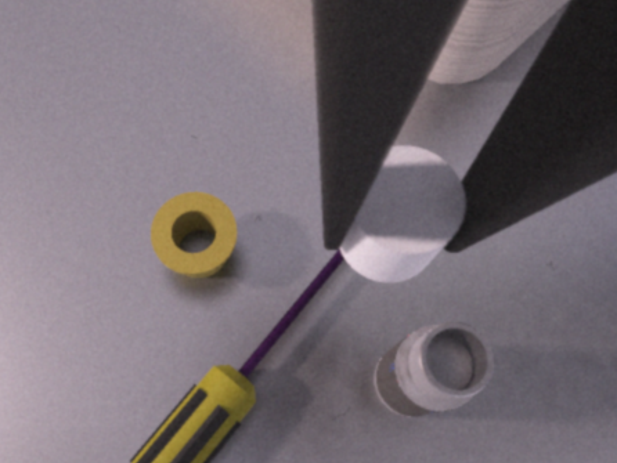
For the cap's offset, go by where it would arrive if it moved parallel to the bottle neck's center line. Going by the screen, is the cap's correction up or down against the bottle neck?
The correction is down on the screen.
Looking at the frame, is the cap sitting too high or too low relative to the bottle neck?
Too high
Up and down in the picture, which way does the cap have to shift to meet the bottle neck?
Down
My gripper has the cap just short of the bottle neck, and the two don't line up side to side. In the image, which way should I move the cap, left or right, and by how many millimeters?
Right, 17 mm
